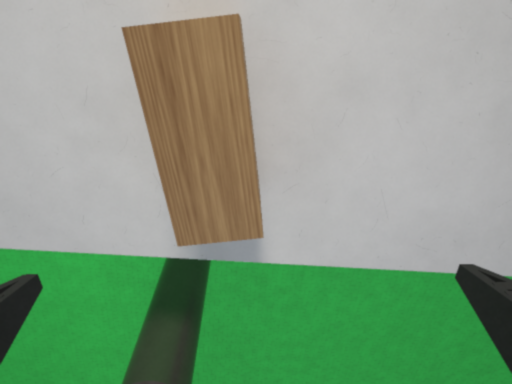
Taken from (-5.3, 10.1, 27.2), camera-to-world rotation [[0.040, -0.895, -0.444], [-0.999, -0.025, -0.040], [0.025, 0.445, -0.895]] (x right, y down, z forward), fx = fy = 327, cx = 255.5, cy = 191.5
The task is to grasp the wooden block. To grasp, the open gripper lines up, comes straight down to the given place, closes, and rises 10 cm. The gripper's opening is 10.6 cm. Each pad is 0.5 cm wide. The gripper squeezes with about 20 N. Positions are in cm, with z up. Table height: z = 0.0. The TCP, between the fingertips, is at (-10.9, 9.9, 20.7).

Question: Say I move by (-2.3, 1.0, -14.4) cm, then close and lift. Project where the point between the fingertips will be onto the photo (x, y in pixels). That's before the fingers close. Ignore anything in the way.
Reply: (232, 159)

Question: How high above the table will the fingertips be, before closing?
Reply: 6.3 cm

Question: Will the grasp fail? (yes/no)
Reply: no

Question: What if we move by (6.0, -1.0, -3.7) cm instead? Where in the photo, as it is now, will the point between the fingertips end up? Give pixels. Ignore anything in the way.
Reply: (294, 17)

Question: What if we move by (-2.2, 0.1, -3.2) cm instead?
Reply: (246, 262)

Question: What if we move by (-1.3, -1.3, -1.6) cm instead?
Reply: (291, 274)

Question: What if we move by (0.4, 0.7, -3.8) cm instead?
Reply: (231, 192)

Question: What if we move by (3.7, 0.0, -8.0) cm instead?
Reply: (251, 80)

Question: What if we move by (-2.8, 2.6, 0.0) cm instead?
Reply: (158, 350)

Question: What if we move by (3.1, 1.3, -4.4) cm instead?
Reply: (213, 112)

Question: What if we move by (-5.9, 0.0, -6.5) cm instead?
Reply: (245, 280)
